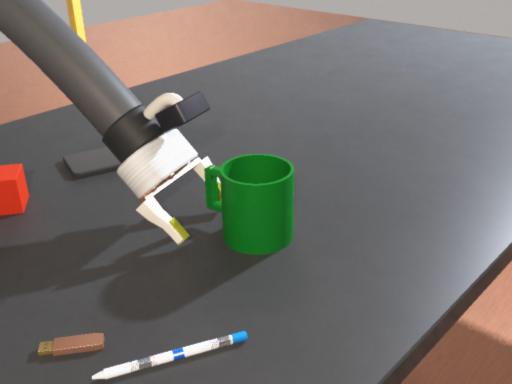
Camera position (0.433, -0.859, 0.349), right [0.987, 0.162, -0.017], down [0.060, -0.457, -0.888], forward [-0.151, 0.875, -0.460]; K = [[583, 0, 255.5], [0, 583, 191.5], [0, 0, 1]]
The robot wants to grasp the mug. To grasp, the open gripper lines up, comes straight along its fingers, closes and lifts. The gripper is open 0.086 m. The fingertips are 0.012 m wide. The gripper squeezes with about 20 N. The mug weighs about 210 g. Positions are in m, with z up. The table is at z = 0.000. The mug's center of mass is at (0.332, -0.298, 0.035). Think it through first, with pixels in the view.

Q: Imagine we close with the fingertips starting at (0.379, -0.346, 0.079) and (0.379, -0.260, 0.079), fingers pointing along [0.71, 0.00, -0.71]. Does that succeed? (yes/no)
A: Open fingertips: (290, 194) and (299, 159)
Their height above the table: 0.079 m
Way in: clear.
The fingers overlap it by 0.013 m from their tips.
They meet a corner or a slope.
That's too steep for friction to hold.
Answer: no
